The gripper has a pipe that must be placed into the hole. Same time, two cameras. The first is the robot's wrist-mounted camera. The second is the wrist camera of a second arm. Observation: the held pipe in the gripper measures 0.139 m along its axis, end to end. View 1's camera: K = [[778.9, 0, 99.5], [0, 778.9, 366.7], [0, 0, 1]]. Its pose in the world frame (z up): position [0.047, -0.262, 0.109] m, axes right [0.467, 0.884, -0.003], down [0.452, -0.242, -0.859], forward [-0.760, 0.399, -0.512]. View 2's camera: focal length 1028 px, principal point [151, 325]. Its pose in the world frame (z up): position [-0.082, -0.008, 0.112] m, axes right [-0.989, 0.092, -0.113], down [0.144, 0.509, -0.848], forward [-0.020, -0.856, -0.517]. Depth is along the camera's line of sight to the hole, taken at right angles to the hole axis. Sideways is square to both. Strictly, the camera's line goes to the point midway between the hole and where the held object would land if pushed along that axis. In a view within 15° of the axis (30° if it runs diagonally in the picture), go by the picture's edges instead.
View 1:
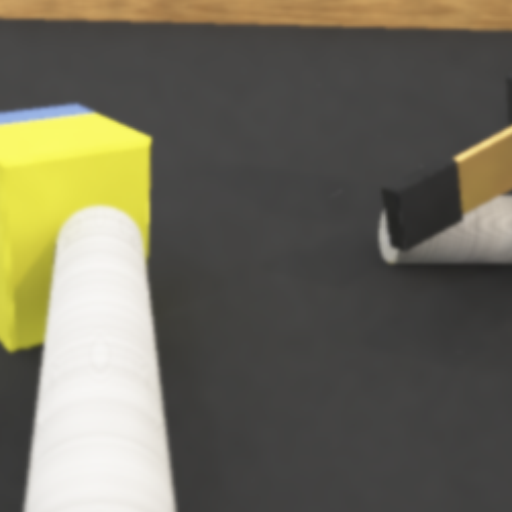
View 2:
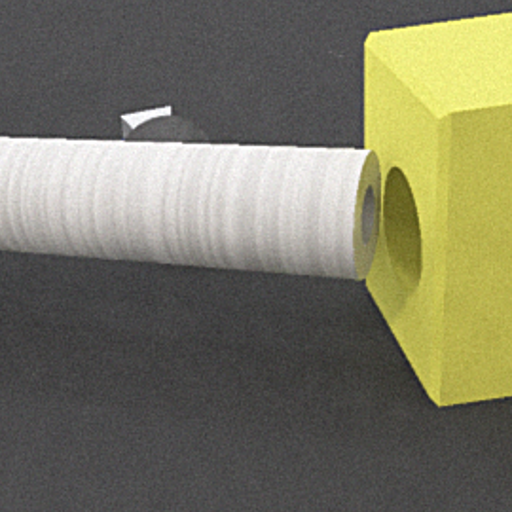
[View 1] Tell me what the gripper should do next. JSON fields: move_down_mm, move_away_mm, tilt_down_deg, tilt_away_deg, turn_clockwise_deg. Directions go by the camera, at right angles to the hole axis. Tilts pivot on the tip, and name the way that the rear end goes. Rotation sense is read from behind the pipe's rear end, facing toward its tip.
{"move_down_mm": 2.5, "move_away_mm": 3.0, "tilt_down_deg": -19, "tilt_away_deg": 21, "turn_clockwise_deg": 0}
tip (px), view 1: [99, 247]
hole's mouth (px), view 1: [91, 252]
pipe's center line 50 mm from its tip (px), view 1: [99, 339]
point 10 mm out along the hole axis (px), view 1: [108, 265]
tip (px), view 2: [367, 215]
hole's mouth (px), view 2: [401, 231]
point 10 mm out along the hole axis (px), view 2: [346, 239]
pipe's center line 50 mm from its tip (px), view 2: [114, 200]
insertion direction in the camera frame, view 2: [0.99, -0.14, 0.02]
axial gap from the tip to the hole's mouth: 6 mm
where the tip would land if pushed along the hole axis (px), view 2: [400, 210]
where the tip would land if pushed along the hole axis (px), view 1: [89, 240]
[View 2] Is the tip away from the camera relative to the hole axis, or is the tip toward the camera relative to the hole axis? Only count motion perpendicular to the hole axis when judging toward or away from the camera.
toward
